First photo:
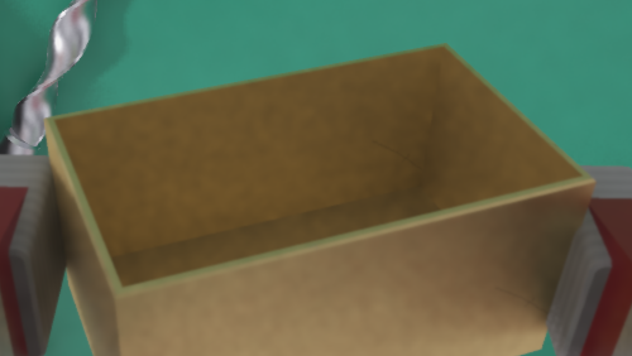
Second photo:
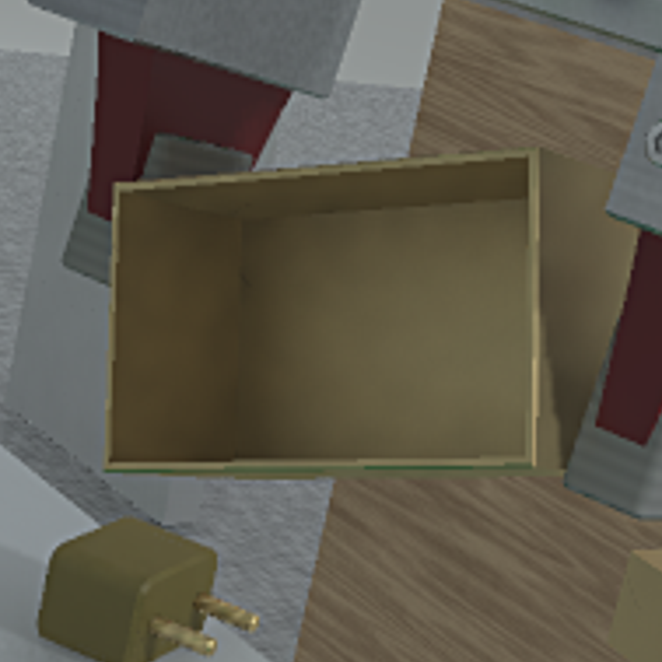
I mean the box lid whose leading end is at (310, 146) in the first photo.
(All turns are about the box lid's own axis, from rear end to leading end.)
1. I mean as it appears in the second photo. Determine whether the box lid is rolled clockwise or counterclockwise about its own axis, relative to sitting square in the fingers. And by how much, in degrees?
22 deg counterclockwise

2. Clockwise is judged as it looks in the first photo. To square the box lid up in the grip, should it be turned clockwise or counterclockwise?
Clockwise

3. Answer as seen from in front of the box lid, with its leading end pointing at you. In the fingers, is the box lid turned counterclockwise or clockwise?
Counterclockwise

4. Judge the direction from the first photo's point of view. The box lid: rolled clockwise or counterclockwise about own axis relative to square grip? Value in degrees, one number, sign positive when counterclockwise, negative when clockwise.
22
